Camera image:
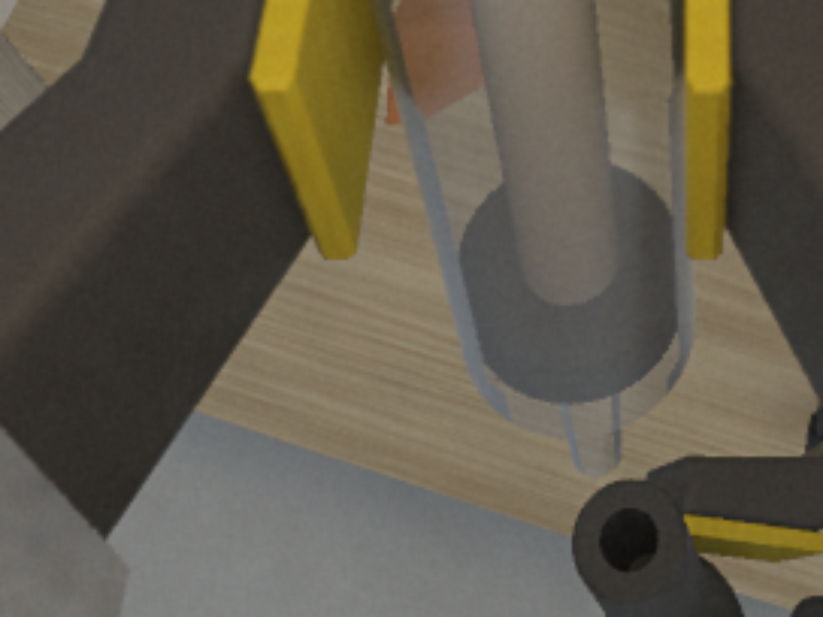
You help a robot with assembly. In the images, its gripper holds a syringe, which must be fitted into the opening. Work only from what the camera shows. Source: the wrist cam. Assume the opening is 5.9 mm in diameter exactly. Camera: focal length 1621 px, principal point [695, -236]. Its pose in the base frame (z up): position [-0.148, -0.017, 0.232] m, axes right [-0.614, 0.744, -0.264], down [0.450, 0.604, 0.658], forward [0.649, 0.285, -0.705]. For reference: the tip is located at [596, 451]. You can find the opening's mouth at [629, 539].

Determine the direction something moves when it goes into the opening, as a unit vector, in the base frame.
[0.74, 0.65, -0.19]
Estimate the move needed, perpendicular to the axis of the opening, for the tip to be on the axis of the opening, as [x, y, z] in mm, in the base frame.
[0.1, 0.4, 1.7]
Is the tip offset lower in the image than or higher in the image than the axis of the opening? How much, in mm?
higher, 1.7 mm
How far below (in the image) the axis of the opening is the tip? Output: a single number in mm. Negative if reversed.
-1.7
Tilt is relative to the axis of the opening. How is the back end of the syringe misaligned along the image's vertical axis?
Tilted up
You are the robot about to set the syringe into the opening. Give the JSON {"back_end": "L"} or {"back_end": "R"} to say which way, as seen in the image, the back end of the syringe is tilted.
{"back_end": "R"}
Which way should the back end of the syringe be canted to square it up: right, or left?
It should be canted left.
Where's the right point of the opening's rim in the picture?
[658, 539]
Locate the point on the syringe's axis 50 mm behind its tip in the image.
[553, 141]
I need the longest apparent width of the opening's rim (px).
65 px
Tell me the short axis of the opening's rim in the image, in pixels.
59 px
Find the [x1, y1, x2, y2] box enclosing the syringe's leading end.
[571, 425, 622, 477]
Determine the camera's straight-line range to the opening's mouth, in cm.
17.7 cm
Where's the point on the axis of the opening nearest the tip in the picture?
[594, 472]
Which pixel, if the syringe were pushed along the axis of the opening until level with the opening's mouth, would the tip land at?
[631, 521]
